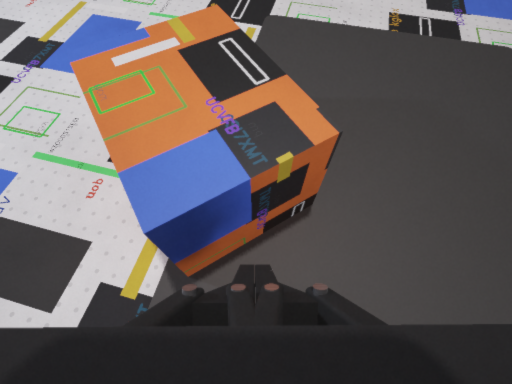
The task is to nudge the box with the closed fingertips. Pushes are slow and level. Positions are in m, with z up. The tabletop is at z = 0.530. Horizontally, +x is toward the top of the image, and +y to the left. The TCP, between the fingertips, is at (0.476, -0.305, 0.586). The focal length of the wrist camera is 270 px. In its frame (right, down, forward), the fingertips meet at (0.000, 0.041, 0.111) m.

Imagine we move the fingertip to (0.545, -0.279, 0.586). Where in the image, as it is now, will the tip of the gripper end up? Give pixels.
(207, 155)

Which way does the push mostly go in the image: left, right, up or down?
up

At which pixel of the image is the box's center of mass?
(202, 136)

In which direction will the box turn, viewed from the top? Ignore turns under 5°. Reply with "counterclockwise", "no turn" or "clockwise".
no turn

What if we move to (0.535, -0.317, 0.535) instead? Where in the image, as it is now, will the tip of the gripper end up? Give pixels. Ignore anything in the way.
(272, 212)
